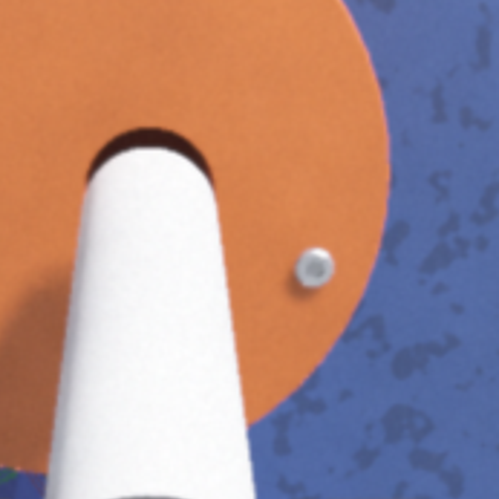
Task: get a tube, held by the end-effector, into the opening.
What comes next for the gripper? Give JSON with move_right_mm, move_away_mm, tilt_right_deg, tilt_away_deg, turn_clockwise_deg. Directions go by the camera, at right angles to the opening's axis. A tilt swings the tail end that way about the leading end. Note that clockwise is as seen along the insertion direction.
{"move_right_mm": 0.1, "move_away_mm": 0.2, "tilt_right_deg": 0, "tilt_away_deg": 0, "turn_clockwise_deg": 0}
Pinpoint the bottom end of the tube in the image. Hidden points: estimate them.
[148, 213]
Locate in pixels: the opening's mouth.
[149, 193]
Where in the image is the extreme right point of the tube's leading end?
[208, 213]
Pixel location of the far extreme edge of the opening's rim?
[149, 257]
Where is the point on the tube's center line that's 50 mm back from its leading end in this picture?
[149, 370]
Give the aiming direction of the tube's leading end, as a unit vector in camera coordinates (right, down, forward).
[0.00, -0.49, 0.87]
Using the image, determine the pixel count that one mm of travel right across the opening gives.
7.8
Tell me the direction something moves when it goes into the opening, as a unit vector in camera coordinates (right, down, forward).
[0.00, -0.49, 0.87]
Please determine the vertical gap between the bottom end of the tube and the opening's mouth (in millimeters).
9.5 mm
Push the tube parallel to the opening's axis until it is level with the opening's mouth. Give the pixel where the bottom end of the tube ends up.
[148, 191]
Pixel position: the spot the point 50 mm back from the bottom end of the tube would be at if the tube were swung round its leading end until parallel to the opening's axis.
[148, 370]
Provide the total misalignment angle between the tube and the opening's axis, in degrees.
0 degrees
